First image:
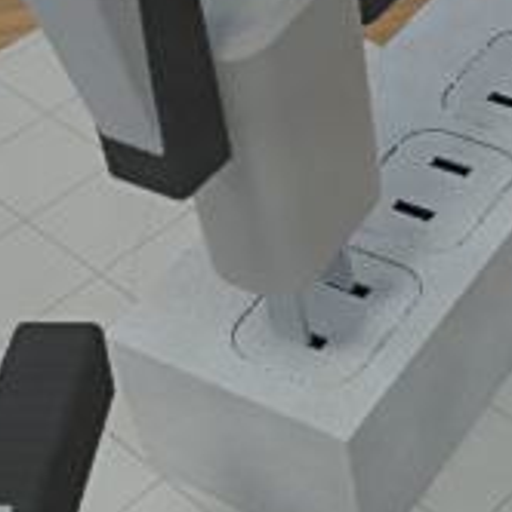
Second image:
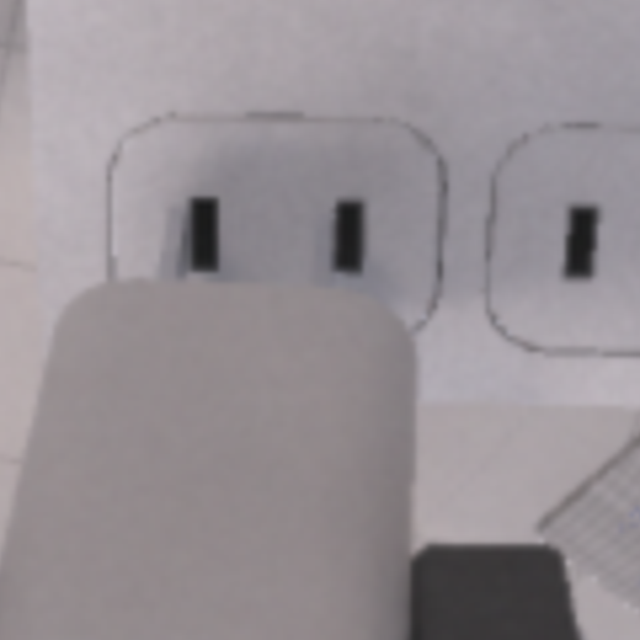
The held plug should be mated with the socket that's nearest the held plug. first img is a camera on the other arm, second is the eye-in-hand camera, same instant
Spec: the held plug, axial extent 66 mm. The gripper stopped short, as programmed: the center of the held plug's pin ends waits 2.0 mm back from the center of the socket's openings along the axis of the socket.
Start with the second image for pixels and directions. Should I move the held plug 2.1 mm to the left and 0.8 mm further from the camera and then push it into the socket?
No. That move goes the wrong way. Tilt the held plug's back end 3° to the right and 2° nearer to the camera, pivoting on its tip. Move the held plug 2.1 mm to the right and 0.8 mm further from the camera. Then push it straight in.
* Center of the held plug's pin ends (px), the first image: (314, 310)
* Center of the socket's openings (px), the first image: (327, 311)
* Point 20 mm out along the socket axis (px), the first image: (311, 220)
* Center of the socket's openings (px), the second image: (276, 235)
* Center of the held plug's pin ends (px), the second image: (252, 238)
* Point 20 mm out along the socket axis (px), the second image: (276, 357)
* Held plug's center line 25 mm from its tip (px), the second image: (229, 405)
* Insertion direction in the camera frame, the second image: [0.03, -0.63, 0.77]
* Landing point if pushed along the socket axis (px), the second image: (252, 227)
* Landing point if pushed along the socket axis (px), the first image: (316, 318)
